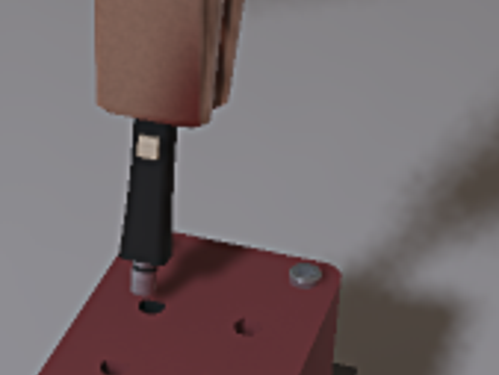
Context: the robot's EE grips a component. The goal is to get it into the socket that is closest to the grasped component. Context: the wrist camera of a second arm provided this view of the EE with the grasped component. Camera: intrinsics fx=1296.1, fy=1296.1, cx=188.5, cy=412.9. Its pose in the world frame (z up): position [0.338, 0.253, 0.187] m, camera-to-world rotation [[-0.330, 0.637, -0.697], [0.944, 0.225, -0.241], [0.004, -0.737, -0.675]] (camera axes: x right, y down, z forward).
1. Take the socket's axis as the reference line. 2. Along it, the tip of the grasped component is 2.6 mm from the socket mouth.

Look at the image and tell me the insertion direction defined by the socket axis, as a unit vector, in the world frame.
[0.00, 0.00, -1.00]
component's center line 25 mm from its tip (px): x=155, y=136
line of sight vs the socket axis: 52.3°
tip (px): x=143, y=290
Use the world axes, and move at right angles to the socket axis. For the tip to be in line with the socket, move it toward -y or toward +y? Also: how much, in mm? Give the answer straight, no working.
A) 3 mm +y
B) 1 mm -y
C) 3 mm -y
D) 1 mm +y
D
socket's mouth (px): x=151, y=305
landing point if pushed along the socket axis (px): x=143, y=304
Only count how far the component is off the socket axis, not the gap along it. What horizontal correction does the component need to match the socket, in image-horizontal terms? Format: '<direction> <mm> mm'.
right 1 mm
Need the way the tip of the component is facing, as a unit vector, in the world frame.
[0.21, -0.02, -0.98]
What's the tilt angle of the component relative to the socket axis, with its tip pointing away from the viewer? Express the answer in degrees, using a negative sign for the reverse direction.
-10.7
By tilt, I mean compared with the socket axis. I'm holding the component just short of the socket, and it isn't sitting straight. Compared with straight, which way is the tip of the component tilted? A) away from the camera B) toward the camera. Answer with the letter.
B
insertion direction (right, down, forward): [0.00, 0.74, 0.68]
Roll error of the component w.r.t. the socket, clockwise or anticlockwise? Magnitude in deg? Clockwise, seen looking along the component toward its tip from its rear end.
Hard to tell from this view: somewhere between 17.0° clockwise and 29.0° anticlockwise. I'd look again from closer, or from another side.
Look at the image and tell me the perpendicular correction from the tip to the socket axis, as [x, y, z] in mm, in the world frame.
[0.0, 1.4, 0.0]
